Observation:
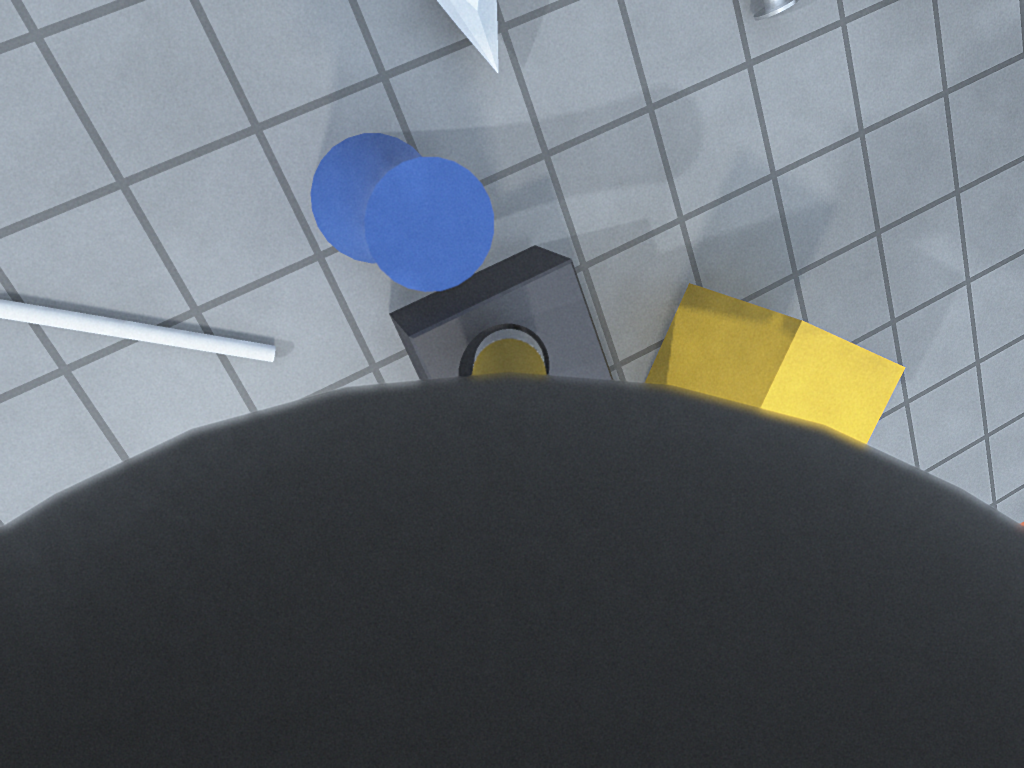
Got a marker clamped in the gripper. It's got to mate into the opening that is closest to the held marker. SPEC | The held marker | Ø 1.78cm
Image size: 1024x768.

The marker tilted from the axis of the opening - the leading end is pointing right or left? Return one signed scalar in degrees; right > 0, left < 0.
19

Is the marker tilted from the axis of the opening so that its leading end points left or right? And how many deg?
19° right

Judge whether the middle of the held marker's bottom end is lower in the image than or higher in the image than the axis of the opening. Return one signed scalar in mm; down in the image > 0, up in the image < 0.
-3.7

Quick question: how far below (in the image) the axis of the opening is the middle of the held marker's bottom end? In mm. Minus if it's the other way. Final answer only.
-3.7
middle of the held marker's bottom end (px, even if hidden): (509, 361)
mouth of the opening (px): (504, 370)
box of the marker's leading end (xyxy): [478, 331, 539, 390]
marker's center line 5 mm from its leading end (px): (509, 367)
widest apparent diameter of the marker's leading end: 61 px
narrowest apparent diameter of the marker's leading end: 59 px
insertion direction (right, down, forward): [-0.33, -0.30, 0.90]
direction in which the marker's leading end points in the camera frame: [-0.01, -0.32, 0.95]
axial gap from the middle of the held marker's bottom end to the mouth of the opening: 4.6 mm
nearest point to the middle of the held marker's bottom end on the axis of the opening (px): (510, 375)
